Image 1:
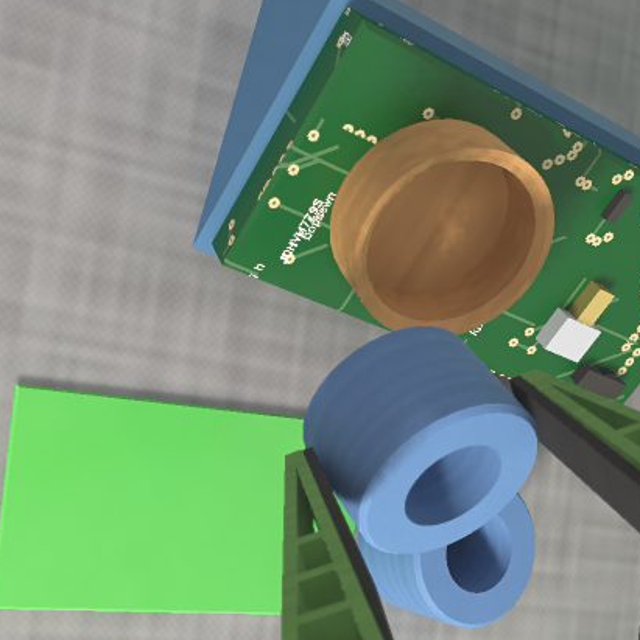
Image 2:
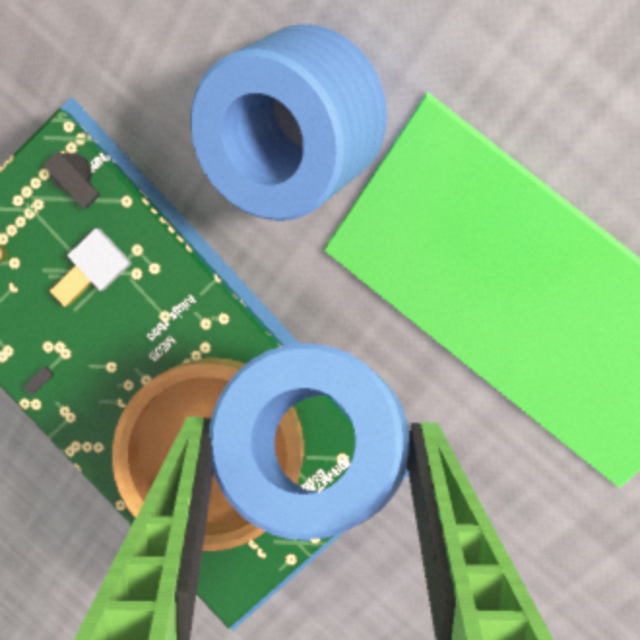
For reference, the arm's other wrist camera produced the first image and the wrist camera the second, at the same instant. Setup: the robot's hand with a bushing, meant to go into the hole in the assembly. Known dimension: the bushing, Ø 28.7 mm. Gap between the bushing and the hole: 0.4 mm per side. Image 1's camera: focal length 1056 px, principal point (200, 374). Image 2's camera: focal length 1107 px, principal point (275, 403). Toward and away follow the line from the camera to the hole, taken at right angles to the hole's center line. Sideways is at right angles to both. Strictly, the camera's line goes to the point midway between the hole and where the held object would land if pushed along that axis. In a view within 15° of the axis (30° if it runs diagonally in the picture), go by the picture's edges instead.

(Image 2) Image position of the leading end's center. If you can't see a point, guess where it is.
(321, 443)
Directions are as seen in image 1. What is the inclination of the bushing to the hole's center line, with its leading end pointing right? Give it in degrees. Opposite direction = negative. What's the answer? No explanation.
-4
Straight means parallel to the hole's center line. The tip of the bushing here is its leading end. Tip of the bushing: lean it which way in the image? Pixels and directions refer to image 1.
Right
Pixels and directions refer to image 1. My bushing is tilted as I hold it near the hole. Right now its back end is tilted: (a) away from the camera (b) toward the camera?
a
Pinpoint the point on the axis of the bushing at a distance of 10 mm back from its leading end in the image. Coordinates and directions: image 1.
(422, 446)
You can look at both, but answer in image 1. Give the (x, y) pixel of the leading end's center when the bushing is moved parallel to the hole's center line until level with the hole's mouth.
(342, 327)
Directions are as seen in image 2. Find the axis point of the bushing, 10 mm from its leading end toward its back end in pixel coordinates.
(311, 442)
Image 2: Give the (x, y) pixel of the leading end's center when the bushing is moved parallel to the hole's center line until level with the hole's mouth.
(324, 424)
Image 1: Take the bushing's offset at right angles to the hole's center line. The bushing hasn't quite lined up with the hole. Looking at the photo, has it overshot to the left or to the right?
It has overshot to the left.
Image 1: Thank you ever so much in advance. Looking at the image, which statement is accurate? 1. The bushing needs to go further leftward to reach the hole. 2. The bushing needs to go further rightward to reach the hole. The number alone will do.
2
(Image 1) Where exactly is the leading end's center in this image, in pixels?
(388, 402)
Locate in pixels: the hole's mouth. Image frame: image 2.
(206, 458)
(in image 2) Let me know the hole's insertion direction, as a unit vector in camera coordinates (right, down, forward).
[0.06, -0.12, 0.99]
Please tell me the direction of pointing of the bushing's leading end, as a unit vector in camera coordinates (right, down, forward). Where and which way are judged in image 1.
[-0.37, -0.62, 0.69]
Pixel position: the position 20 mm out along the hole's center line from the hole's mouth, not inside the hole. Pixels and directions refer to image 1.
(509, 308)
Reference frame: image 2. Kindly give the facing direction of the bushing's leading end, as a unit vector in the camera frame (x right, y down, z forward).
[0.19, 0.05, 0.98]
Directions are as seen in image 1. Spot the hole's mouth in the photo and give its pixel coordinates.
(455, 248)
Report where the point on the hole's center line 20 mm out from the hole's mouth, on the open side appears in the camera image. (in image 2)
(190, 478)
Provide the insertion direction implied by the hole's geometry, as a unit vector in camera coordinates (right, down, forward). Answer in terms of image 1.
[-0.21, -0.55, 0.81]
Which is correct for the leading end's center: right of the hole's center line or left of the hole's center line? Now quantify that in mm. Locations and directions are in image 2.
22 mm right
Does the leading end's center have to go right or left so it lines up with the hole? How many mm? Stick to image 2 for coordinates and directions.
22 mm left
